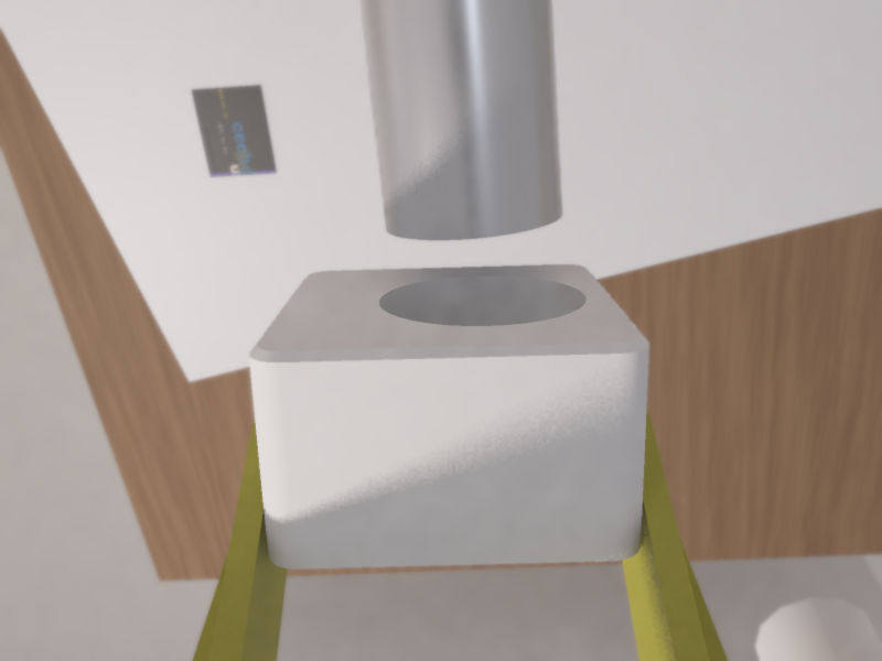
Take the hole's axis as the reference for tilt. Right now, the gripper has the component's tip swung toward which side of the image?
Right

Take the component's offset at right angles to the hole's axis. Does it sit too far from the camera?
Yes.

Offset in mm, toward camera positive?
-20 mm

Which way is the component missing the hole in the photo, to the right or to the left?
It's missing it to the left.

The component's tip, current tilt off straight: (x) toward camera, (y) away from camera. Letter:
y
